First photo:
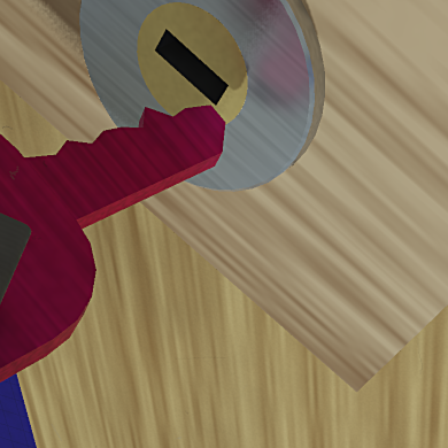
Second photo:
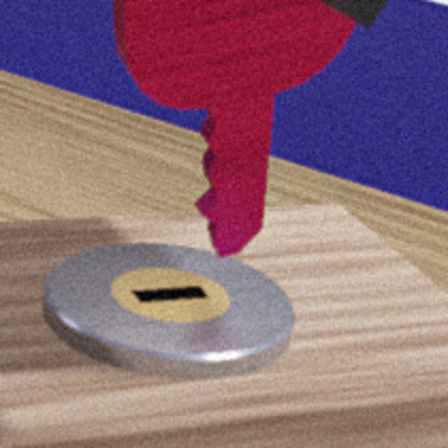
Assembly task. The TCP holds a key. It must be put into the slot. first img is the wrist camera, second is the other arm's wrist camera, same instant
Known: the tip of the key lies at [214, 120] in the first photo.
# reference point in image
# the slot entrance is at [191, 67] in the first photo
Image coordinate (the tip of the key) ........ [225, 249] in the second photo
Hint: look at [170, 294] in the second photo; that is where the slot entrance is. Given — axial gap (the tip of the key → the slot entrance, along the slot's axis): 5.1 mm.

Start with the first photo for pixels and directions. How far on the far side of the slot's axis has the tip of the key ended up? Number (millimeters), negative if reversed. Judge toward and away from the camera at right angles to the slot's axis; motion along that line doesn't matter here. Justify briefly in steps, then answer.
The first photo: leading end at [214, 120], slot at [191, 67]
The second photo: leading end at [225, 249], slot at [170, 294]
Let g be the gap along the axis, d the offset away from the first photo's camera, and s the offset downward in the first photo
s ≈ 6.0 mm
In the first photo it looks 0.7 mm out along the axis: 0.63 g + 0.78 d - 0.03 s = 0.7
In the second photo it looks 6.1 mm out along the axis: 0.9 g - 0.43 d + 0.03 s = 6.1
Solving: g = 5.1 mm, d = -3.0 mm
Answer: -3.0
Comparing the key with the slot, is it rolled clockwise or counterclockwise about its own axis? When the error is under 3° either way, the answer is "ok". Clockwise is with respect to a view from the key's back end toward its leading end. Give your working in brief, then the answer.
Across its leading end, its midline runs from [207, 112] to [222, 129]
Matched to the slot, that would run from [207, 112] to [222, 129]
So it's rolled about 0°
Answer: ok
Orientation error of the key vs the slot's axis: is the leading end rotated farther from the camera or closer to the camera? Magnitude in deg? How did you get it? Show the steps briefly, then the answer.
If it were straight, the key would be seen about 39° from end-on
It's seen about 54° from end-on
Its back end leans 54 - 39 = 15° farther from the camera, so its leading end points closer to the camera
Answer: Closer, 15°
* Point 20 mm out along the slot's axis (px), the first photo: [74, 128]
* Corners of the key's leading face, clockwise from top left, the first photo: [210, 104], [225, 122], [218, 136], [203, 119]
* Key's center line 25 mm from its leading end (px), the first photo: [9, 208]
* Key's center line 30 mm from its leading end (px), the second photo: [239, 19]
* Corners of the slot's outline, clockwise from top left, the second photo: [130, 290], [199, 285], [210, 298], [140, 303]
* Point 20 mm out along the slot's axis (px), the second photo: [192, 133]
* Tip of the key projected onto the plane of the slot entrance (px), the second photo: [219, 288]
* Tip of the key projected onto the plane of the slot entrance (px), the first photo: [239, 105]
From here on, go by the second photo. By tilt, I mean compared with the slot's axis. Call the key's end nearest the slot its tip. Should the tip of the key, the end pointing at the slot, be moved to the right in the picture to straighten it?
No
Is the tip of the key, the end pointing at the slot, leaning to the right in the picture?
Yes
